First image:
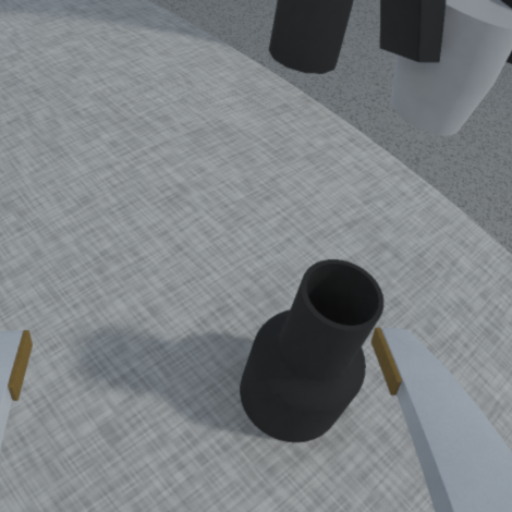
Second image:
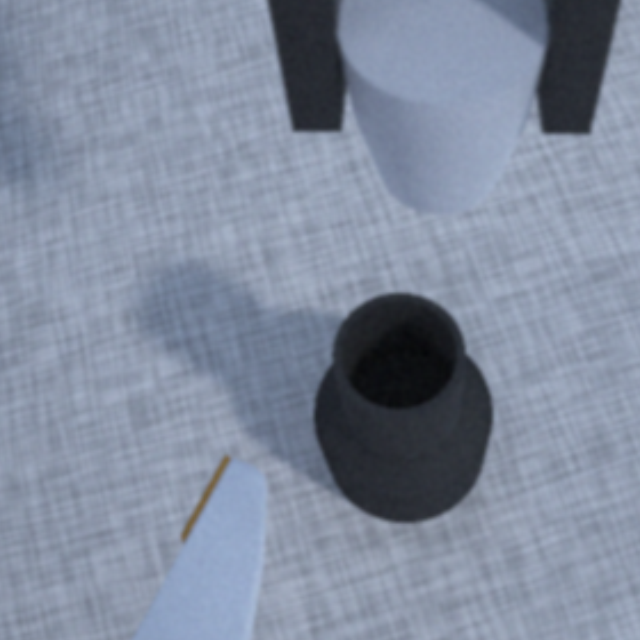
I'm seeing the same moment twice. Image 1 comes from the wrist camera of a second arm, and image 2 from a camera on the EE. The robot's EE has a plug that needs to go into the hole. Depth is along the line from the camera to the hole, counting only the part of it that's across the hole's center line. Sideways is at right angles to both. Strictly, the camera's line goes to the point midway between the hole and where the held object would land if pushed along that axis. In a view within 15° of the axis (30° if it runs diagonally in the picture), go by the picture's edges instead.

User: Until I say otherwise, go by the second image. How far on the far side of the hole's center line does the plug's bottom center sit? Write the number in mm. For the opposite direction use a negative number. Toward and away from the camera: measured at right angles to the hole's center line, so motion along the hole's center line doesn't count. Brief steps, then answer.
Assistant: The second image: bottom at (439, 160), hole at (399, 353)
The first image: bottom at (425, 112), hole at (343, 293)
Let g be the gap along the axis, d the offset away from the second image's camera, and s the offset to the right in the second image
s ≈ 8.0 mm
In the second image it looks 29.4 mm out along the axis: 0.35 g + 0.93 d - 0.05 s = 29.4
In the first image it looks 52.4 mm out along the axis: 0.66 g + 0.46 d + 0.6 s = 52.4
Solving: g = 67.5 mm, d = 6.6 mm
So: 6.6
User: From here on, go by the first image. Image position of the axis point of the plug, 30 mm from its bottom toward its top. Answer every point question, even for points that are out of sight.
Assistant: (466, 12)
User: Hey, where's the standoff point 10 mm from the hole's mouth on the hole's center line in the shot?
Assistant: (352, 274)
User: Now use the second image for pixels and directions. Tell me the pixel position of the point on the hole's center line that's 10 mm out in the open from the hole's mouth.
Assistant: (397, 336)
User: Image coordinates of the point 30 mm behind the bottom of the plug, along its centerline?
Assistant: (442, 37)
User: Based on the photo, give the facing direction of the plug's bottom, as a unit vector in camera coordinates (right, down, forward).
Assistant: [0.00, 0.40, 0.92]
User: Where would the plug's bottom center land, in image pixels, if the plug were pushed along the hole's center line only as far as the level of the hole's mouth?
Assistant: (435, 325)
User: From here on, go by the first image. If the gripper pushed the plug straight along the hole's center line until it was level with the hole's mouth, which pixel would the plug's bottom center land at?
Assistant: (352, 273)
